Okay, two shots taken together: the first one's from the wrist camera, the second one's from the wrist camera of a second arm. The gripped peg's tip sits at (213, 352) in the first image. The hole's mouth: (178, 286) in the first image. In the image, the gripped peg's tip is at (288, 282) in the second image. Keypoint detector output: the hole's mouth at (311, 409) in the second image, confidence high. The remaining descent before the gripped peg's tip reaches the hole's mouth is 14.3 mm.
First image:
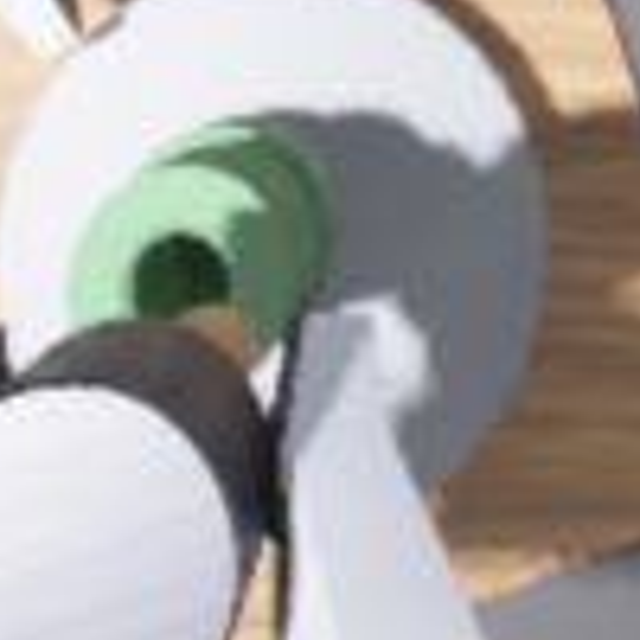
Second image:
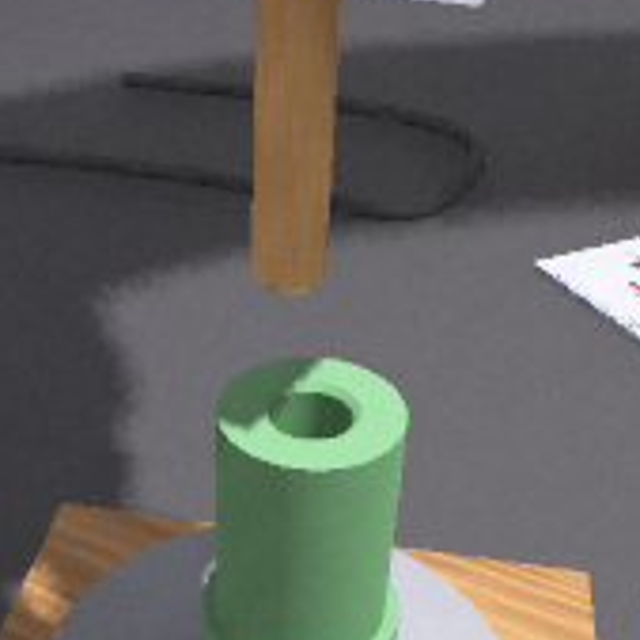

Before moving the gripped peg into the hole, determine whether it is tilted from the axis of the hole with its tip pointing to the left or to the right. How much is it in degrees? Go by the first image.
0°
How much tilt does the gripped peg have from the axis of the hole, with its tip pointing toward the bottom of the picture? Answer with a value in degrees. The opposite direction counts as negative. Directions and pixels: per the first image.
0
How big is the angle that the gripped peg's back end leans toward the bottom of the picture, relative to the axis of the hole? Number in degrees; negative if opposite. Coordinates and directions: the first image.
0
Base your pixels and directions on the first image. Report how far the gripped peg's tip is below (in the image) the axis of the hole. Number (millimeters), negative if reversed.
3.7
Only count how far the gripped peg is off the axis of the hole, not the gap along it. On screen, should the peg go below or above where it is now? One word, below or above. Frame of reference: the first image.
above
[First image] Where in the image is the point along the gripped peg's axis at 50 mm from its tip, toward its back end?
(113, 500)
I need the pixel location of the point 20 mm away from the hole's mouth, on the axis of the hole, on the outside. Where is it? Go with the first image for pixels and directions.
(145, 320)
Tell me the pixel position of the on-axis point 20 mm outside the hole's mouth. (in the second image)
(319, 263)
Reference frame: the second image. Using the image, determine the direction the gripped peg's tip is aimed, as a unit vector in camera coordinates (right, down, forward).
[0.00, 0.83, 0.55]
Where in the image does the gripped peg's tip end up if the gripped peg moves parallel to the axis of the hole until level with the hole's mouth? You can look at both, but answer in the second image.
(284, 381)
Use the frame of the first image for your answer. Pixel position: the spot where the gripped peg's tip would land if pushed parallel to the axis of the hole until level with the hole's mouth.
(231, 325)
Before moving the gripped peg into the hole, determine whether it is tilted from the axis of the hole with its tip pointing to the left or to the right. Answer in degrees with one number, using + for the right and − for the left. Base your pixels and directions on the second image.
0
